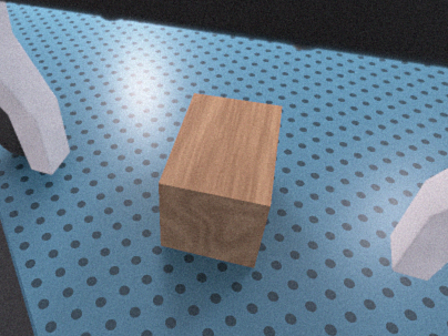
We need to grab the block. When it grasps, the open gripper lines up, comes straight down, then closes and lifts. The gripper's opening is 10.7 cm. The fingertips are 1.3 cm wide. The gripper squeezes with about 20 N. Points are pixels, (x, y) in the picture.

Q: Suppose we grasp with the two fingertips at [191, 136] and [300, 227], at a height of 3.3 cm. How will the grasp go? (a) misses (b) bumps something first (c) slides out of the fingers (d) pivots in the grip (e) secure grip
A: b
